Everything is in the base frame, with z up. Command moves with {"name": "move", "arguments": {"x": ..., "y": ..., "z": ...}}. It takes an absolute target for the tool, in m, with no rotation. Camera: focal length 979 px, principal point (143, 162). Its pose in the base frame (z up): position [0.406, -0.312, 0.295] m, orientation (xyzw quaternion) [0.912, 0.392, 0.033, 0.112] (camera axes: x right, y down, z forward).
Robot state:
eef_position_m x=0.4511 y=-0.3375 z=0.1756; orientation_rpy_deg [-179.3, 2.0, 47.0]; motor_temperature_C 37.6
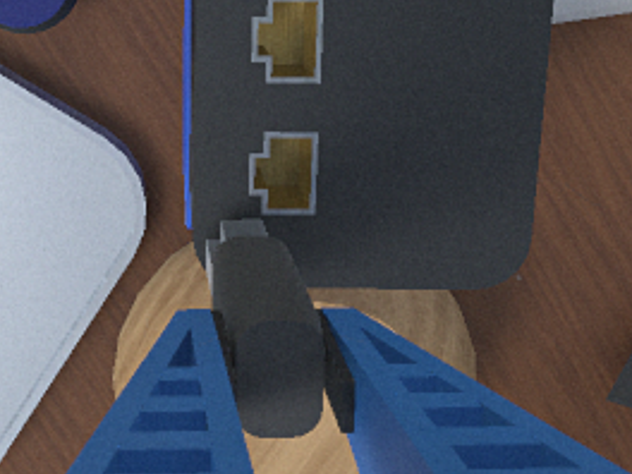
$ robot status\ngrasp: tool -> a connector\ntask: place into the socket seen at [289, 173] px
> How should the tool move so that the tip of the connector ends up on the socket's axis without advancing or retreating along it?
{"name": "move", "arguments": {"x": 0.4470, "y": -0.3230, "z": 0.1756}}
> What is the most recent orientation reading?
[-179.3, 2.0, 47.0]
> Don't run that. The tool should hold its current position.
{"name": "move", "arguments": {"x": 0.4511, "y": -0.3375, "z": 0.1756}}
